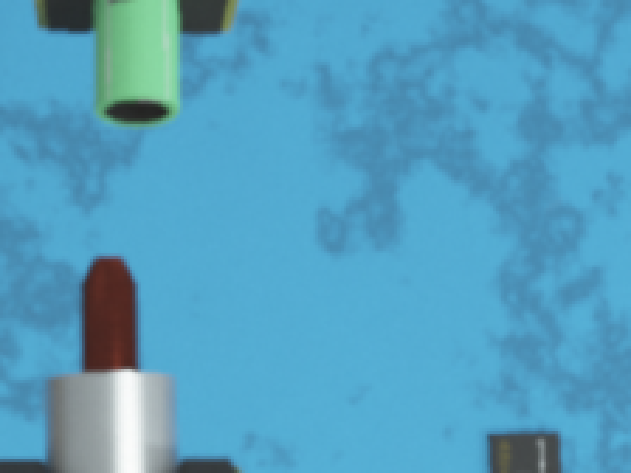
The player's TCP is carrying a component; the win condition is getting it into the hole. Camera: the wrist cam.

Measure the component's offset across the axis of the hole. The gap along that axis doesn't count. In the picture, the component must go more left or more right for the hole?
More right
